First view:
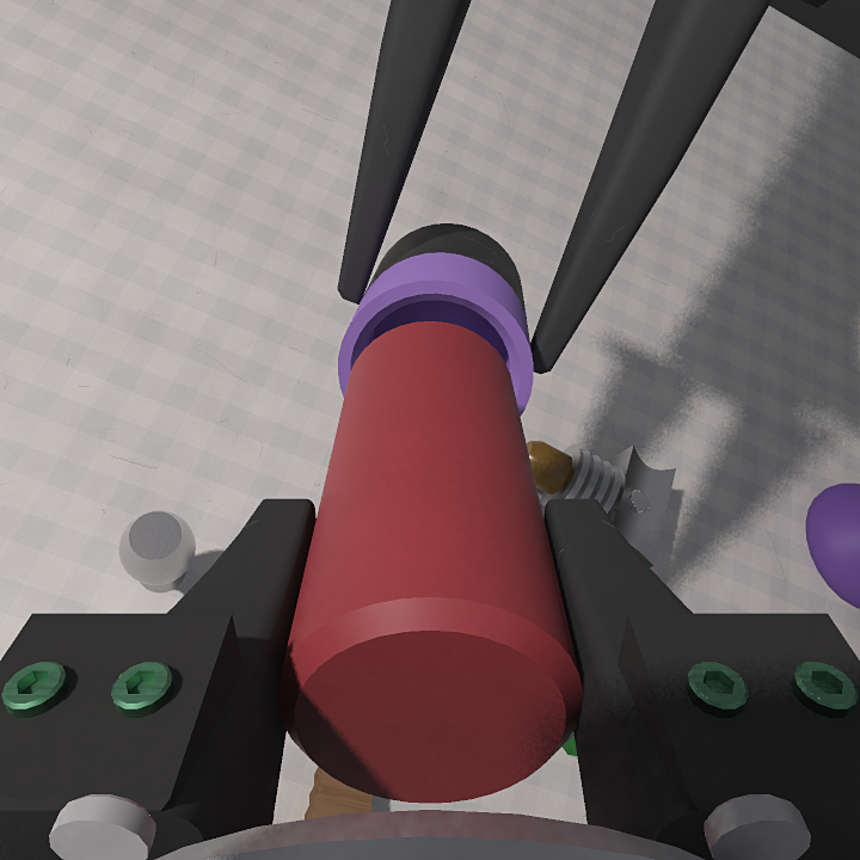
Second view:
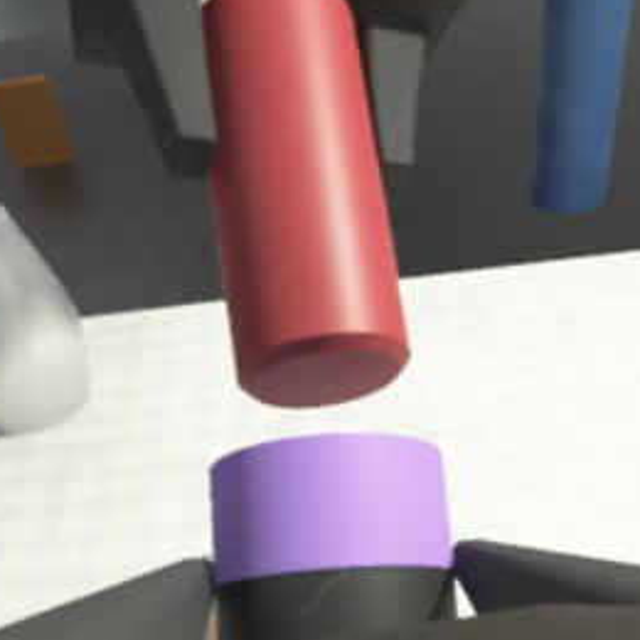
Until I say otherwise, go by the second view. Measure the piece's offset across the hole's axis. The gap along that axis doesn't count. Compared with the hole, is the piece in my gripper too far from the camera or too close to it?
It's too close to the camera.
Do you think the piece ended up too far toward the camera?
Yes
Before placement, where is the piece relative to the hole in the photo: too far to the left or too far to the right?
It's too far to the right.
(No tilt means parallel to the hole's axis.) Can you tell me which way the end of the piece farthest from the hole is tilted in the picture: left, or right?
Left
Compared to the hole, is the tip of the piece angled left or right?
Right.
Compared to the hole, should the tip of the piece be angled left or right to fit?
Left.
